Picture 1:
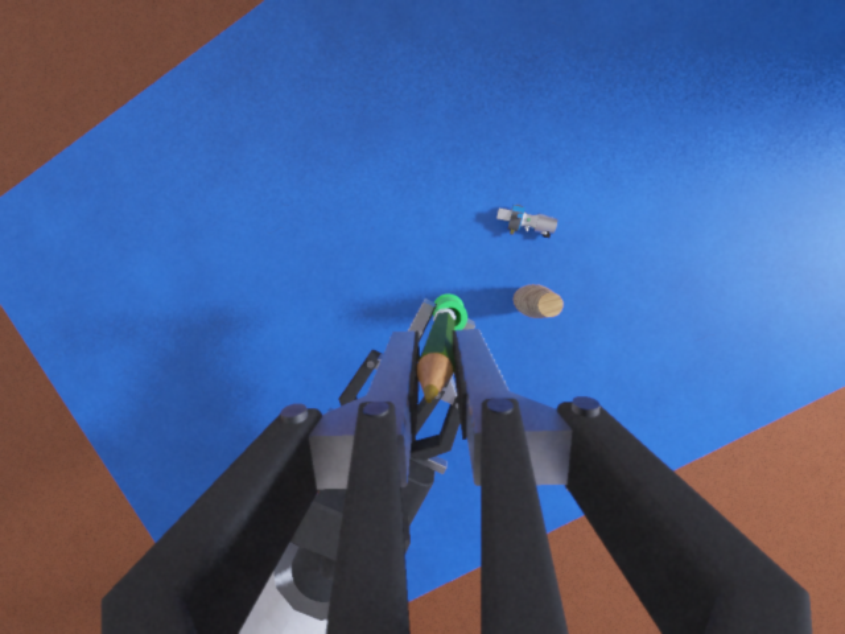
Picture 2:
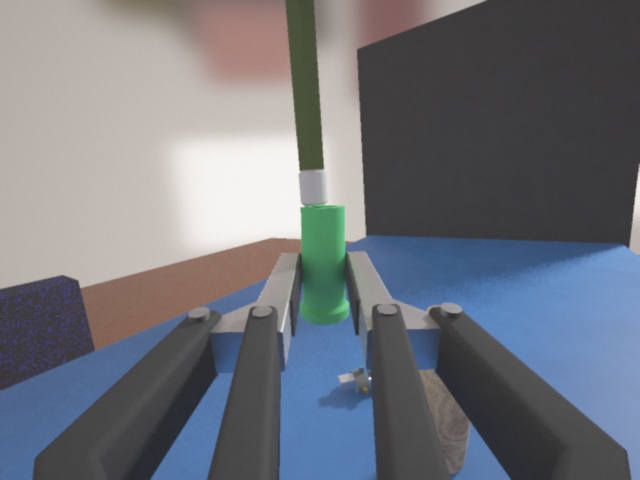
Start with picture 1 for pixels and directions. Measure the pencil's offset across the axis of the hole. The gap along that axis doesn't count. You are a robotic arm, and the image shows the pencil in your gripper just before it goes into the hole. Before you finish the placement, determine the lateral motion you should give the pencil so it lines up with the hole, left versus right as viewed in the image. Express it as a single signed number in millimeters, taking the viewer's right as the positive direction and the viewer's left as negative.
+3.4 mm
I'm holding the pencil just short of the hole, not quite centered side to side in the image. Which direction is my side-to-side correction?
Rightward.
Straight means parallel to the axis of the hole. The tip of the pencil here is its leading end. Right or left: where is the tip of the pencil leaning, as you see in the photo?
right
